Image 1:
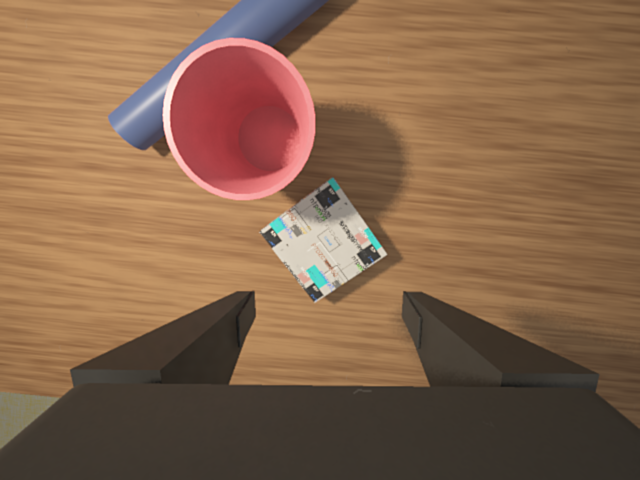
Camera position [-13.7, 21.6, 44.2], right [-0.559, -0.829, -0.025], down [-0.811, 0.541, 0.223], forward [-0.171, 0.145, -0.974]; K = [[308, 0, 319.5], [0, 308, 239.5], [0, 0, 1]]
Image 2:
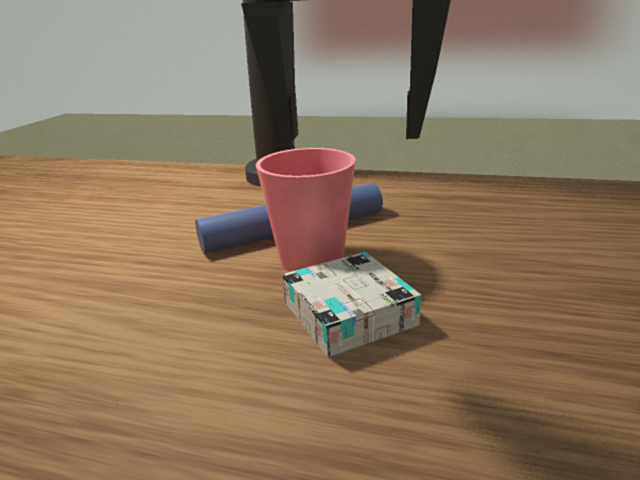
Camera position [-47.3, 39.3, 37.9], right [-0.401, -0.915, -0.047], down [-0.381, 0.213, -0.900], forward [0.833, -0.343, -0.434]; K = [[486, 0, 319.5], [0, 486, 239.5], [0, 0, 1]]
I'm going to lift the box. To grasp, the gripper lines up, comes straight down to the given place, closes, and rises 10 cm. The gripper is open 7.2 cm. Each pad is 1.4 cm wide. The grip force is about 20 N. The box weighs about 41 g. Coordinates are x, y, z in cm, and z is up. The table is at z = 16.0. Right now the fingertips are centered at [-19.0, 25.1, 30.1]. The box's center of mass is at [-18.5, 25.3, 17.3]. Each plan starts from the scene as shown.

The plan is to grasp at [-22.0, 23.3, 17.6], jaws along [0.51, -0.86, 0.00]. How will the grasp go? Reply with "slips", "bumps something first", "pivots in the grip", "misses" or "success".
slips

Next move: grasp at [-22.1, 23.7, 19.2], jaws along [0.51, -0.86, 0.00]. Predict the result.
The fingers miss it, and close on air.

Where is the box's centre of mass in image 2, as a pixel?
[348, 298]
